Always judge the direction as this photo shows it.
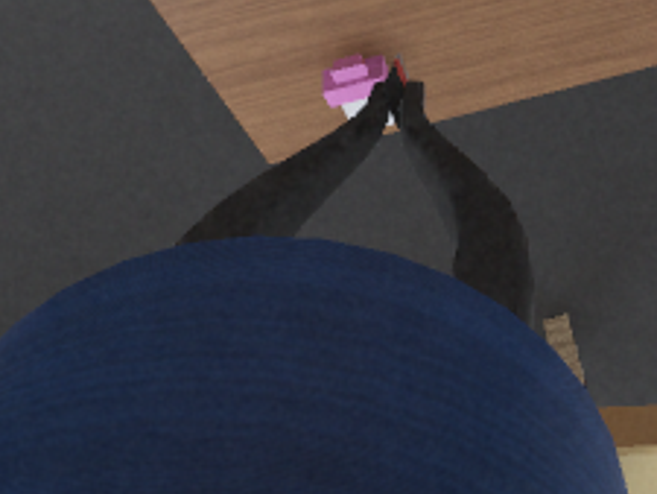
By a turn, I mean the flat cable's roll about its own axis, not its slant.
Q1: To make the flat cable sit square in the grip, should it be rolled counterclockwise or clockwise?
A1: Clockwise
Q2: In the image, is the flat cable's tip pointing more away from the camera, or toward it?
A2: Away
